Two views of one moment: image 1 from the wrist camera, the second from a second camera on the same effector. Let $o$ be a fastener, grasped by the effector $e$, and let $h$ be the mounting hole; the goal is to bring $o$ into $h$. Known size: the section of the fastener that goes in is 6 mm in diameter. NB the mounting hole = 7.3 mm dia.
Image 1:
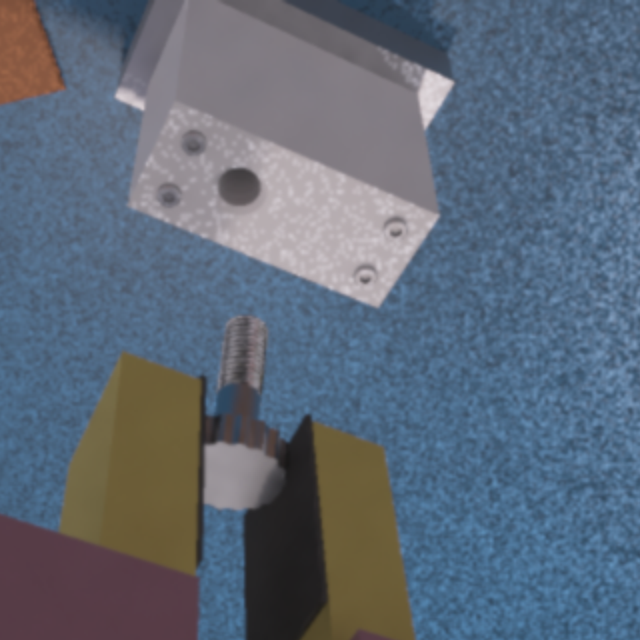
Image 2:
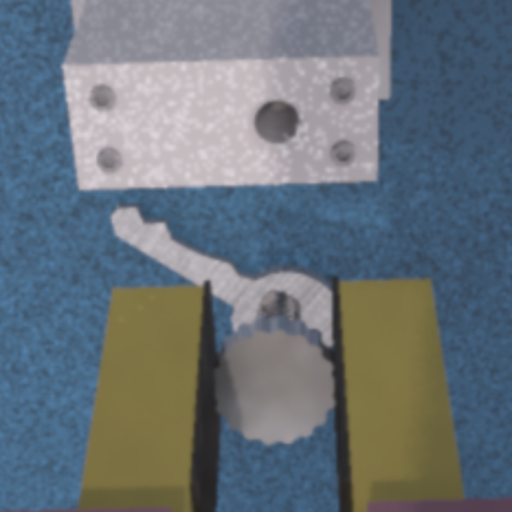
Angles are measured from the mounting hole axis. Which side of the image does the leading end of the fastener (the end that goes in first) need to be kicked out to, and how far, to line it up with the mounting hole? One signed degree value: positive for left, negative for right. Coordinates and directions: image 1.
3°

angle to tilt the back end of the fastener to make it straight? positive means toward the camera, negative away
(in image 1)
+11°

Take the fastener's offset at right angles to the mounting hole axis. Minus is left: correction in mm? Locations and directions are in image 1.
-2.0 mm

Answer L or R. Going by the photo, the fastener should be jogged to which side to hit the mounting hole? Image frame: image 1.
L

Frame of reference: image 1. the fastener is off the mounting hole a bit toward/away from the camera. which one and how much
toward, 5.3 mm

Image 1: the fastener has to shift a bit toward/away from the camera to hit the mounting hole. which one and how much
away, 5.3 mm

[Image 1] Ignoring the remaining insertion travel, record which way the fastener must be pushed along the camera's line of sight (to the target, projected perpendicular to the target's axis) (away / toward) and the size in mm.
Away, 5.3 mm
